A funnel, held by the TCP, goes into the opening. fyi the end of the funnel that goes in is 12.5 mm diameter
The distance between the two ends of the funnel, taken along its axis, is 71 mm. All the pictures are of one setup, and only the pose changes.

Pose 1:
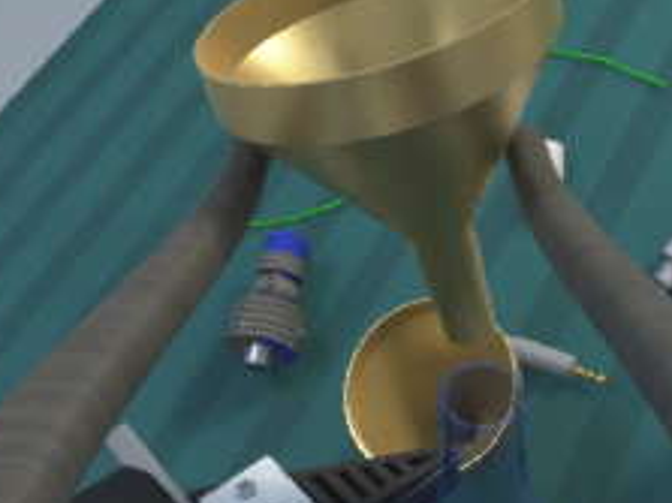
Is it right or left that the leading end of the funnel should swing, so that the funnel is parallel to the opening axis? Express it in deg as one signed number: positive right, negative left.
-11

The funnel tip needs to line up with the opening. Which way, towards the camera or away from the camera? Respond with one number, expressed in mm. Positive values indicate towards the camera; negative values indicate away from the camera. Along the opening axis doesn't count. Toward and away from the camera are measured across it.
5.1

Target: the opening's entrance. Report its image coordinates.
(482, 394)

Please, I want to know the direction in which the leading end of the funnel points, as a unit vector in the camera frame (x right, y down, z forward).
[0.27, 0.90, 0.35]

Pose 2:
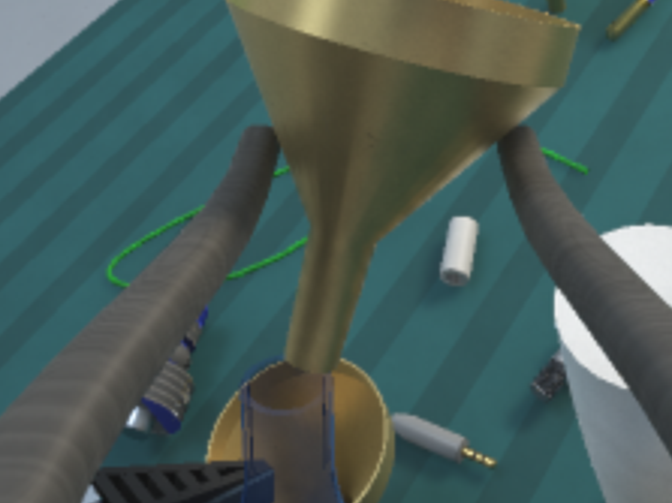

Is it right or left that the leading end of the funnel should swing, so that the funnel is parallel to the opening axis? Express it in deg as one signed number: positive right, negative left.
16

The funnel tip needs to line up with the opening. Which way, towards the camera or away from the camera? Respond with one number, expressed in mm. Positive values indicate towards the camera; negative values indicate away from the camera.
-1.8

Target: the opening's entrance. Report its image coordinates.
(286, 383)

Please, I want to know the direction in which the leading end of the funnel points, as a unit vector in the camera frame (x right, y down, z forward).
[-0.25, 0.96, 0.08]
